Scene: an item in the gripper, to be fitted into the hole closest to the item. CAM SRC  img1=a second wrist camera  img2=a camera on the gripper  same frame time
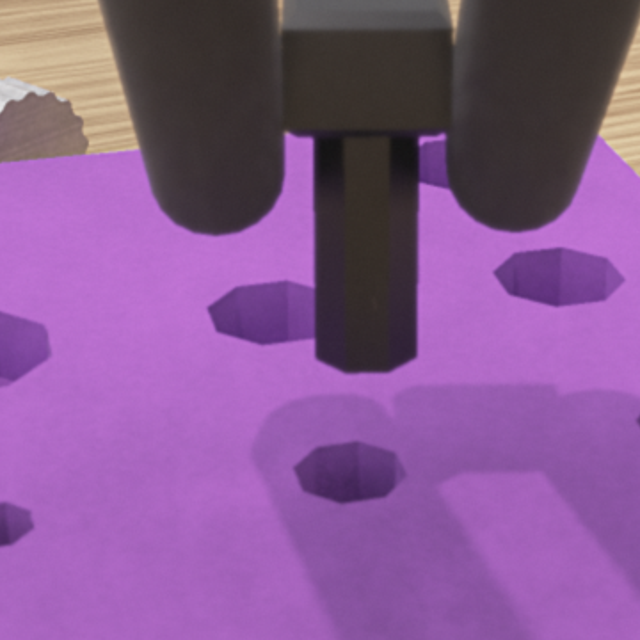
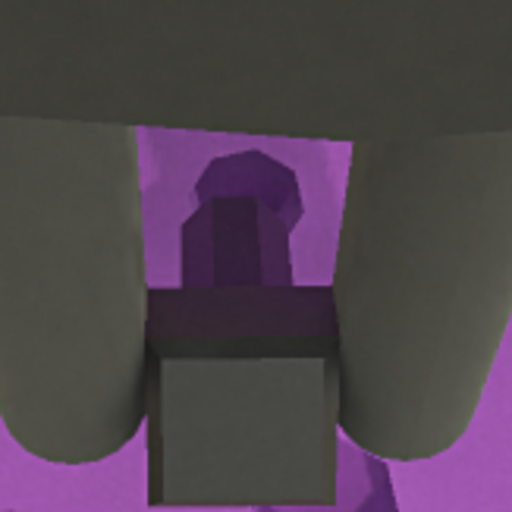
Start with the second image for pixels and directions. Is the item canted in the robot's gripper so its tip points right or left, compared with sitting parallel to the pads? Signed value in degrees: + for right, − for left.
0
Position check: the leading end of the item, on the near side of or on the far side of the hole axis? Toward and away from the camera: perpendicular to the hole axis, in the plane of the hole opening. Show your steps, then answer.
The second image: tip at (233, 245), hole at (246, 203)
The first image: tip at (365, 348), hole at (350, 471)
Let g be the gap along the axis, d the offset away from the second image's camera, and s the offset to the right in the second image
s ≈ -1.1 mm
In the second image it looks 3.0 mm out along the axis: 0.37 g + 0.93 d + 0.01 s = 3.0
In the first image it looks 9.3 mm out along the axis: 0.84 g + 0.54 d - 0.04 s = 9.3
Solving: g = 12.0 mm, d = -1.5 mm
=> Near side
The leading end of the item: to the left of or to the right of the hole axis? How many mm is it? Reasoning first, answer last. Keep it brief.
Tip at (233, 245), hole at (246, 203)
Gap along the axis ≈ 12.1 mm
Pushed straight in, it lands at (231, 184)
Its miss has a component of 14.6 px left
Scale that way ≈ 12.72 px/mm
Offset = 14.6 / 12.72 = 1.1 mm
=> Left, 1.1 mm
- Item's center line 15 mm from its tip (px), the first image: (365, 169)
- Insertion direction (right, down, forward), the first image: [-0.01, 0.92, 0.40]
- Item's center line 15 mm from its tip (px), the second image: (238, 332)
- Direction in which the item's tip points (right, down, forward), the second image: [-0.05, -0.45, 0.89]
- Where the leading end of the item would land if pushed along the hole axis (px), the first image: (365, 482)
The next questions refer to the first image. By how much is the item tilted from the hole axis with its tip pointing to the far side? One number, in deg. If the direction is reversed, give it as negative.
0
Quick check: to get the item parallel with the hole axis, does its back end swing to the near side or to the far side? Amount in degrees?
0°
